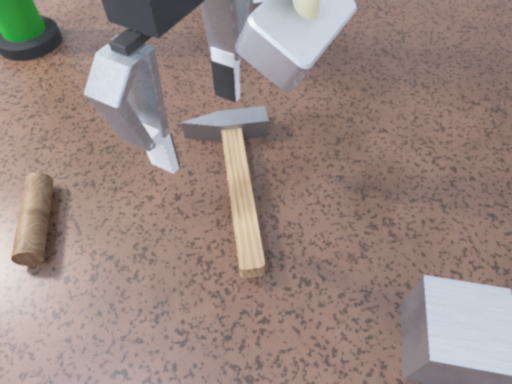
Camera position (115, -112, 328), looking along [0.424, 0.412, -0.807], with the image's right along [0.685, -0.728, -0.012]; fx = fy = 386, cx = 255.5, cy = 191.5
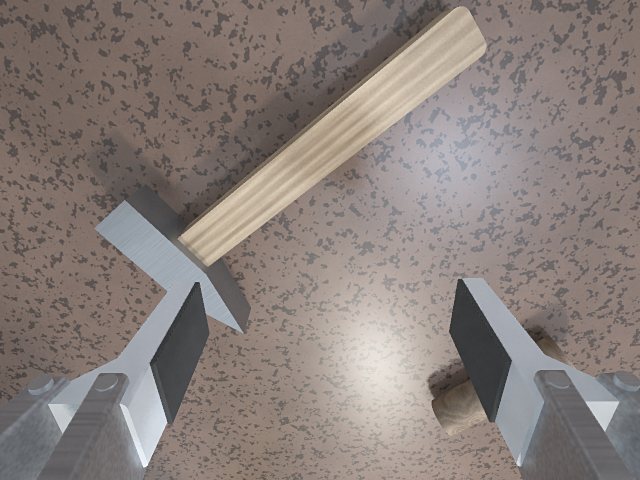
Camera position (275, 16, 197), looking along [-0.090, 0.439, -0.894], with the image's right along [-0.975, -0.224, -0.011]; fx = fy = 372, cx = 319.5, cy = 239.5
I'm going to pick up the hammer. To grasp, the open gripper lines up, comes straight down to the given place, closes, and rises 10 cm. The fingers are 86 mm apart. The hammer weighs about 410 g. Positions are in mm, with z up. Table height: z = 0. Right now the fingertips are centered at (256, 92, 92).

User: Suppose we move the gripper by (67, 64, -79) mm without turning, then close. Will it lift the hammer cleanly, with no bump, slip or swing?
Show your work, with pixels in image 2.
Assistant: Open fingertips: (120, 291) and (264, 289)
Their height above the table: 13 mm
Way in: clear.
The fingers overlap it by 12 mm from their tips.
Width at the pads: 32 mm
Once gripped, the pads press on it about 15° from head-on.
Weight: about 410 g
Center of mass: (189, 245), 30 mm horizontally from the middle of where it's gripped
The pads can hold that.
Answer: Yes.
